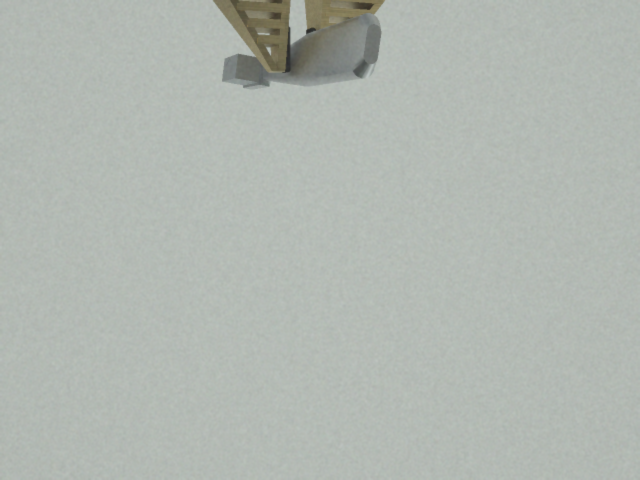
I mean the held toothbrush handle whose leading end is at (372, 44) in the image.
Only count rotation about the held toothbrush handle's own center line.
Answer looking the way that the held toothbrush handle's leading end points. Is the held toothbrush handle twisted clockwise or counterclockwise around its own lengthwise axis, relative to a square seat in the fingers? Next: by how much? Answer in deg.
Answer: counterclockwise, 8 deg

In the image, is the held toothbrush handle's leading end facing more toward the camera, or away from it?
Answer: toward

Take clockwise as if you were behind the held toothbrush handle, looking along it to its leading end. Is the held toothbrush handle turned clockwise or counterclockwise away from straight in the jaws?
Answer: counterclockwise
